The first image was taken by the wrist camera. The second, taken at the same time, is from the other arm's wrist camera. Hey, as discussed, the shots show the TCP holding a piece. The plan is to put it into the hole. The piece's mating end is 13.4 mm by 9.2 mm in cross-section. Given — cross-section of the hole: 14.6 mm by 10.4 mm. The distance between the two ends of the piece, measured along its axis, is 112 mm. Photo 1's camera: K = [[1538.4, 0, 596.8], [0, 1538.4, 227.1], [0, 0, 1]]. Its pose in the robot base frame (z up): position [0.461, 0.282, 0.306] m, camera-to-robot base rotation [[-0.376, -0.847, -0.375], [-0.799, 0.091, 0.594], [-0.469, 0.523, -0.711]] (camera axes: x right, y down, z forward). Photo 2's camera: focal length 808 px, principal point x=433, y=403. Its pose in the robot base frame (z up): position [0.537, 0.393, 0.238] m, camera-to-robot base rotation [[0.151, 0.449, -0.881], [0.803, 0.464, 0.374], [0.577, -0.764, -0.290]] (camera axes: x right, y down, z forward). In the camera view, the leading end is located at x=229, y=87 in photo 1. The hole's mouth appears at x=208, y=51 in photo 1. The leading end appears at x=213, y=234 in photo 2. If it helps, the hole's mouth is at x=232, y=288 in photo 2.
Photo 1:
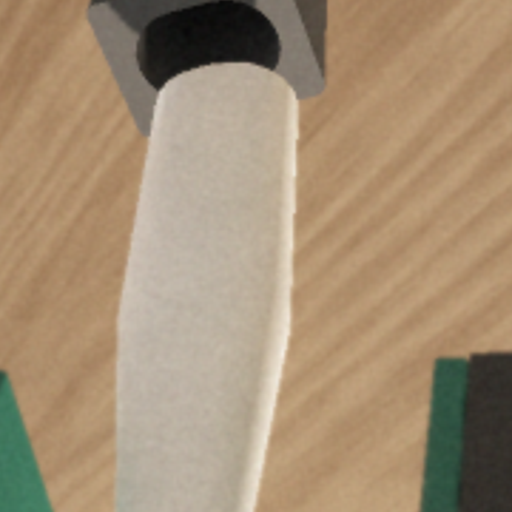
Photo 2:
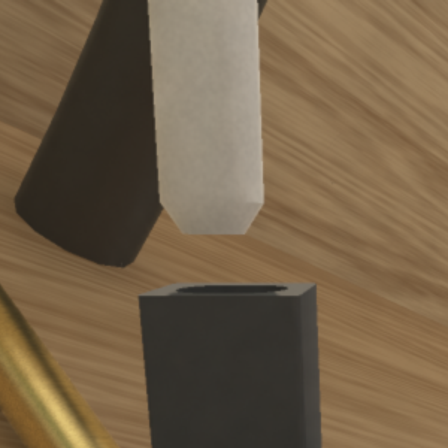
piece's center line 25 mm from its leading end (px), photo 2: x=204, y=28
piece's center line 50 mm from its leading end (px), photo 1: x=191, y=447
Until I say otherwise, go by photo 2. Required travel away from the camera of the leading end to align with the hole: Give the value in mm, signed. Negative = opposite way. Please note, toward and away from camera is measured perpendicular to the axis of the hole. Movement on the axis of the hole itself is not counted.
-1.5
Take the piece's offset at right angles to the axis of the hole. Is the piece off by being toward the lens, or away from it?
Away from the lens, 1.5 mm.
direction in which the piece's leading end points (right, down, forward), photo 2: [-0.01, 0.98, 0.21]
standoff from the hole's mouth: 7.0 mm
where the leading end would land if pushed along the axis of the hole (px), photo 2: x=217, y=288
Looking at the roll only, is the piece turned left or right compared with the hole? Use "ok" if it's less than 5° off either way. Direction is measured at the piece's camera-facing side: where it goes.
left
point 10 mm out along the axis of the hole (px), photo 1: x=201, y=100
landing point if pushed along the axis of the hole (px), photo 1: x=233, y=53
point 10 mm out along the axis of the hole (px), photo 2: x=228, y=210
